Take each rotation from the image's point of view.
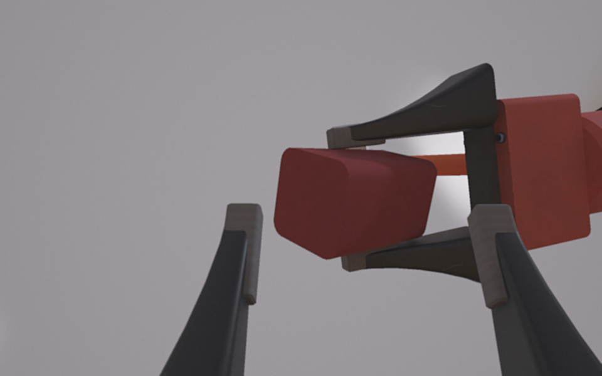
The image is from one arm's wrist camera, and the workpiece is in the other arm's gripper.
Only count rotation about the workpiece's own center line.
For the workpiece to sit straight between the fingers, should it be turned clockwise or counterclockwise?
counterclockwise
